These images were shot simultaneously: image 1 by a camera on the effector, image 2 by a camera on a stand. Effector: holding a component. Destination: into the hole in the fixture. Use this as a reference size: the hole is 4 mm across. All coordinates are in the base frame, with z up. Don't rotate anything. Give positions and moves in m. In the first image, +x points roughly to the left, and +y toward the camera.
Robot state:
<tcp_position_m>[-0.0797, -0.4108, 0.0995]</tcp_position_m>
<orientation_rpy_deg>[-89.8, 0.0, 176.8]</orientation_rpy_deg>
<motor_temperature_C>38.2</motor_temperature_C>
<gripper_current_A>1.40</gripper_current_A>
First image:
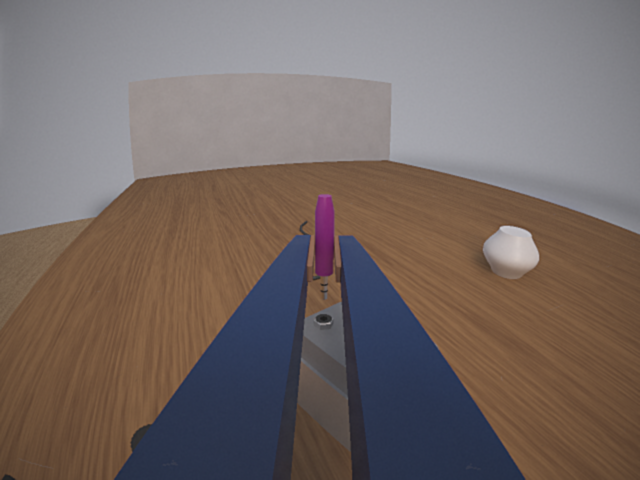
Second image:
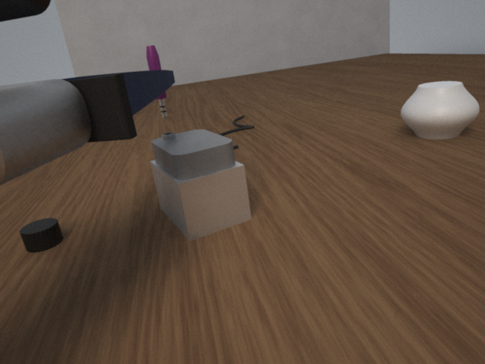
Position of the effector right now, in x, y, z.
[-0.0797, -0.4108, 0.0995]
